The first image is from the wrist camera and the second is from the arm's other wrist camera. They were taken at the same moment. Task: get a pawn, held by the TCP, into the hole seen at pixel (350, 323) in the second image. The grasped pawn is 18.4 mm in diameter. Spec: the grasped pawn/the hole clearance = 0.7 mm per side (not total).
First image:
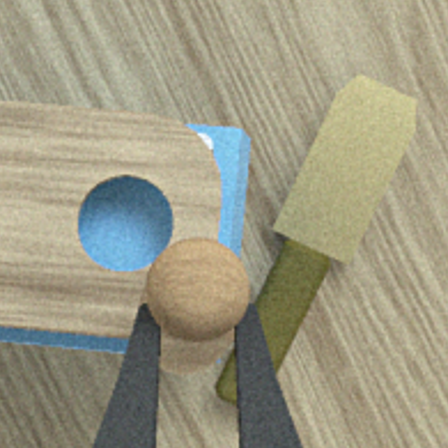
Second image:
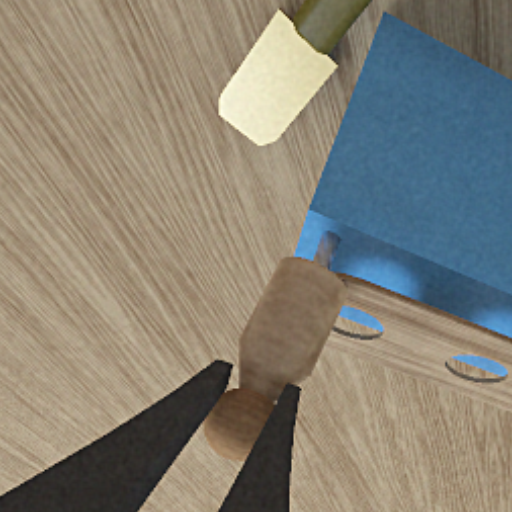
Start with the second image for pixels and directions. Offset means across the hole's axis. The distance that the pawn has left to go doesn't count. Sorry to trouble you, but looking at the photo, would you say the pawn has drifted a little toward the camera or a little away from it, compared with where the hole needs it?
toward
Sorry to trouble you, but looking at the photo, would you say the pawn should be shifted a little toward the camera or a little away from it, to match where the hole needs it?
away
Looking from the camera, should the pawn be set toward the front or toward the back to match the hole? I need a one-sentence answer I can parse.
It should be set toward the back.
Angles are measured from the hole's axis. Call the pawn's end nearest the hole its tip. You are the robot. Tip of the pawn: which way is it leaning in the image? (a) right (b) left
a
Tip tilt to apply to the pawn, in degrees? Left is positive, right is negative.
+7°
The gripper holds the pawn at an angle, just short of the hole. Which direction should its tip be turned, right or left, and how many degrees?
Left, 7 degrees
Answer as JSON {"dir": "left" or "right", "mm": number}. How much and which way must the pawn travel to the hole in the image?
{"dir": "right", "mm": 13}
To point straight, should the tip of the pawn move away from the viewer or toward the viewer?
away
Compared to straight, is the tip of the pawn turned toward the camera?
Yes
